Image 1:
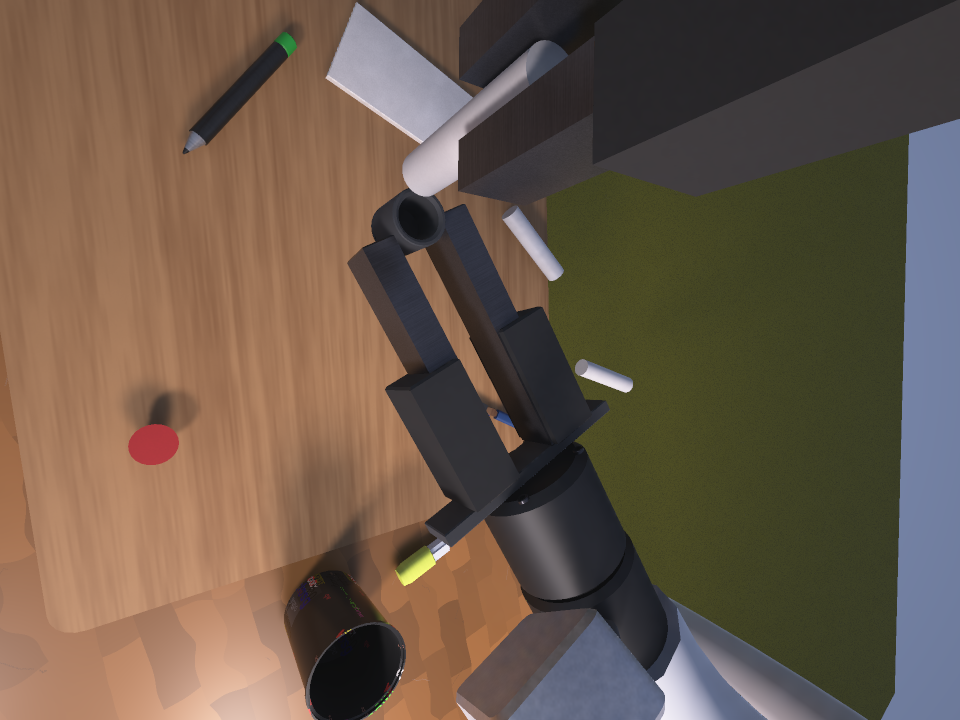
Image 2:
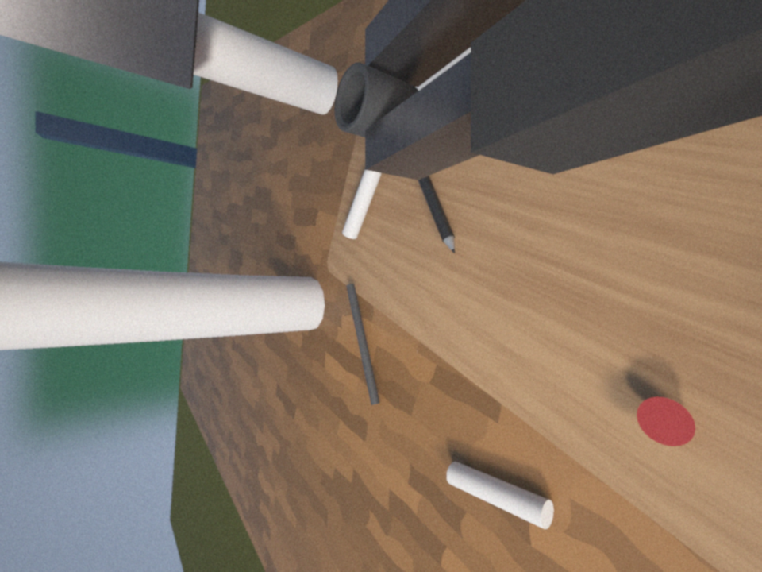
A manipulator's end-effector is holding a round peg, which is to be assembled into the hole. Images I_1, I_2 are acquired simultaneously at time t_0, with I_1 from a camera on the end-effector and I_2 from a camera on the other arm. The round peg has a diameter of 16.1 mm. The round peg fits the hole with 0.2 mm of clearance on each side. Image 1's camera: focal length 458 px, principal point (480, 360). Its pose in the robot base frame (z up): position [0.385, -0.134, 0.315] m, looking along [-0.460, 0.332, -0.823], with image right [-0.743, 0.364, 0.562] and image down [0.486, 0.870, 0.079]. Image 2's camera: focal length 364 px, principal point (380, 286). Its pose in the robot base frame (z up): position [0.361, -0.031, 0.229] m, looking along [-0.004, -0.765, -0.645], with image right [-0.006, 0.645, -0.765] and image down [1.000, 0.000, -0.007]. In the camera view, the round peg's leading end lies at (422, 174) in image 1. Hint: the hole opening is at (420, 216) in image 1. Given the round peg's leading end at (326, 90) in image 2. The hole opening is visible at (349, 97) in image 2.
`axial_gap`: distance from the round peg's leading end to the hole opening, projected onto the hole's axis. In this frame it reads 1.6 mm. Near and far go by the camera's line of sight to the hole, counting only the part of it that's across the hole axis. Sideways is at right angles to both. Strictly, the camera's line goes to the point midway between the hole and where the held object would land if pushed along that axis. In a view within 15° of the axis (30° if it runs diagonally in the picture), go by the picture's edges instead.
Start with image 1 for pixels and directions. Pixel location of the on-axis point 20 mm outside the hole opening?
(445, 202)
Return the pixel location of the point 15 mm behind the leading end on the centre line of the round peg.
(441, 160)
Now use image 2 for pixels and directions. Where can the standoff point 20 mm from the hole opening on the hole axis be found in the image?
(293, 77)
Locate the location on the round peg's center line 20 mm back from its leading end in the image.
(272, 71)
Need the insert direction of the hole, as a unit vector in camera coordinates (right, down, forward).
[0.80, 0.00, 0.59]
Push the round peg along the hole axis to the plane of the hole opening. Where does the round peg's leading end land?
(330, 92)
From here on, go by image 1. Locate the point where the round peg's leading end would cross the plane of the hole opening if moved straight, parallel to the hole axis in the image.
(420, 175)
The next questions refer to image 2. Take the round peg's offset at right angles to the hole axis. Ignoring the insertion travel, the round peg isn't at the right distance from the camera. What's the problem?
It's too far from the camera.
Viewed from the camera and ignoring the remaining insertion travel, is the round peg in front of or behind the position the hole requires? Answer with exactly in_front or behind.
behind
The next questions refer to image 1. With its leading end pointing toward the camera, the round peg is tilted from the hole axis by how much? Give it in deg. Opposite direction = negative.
0
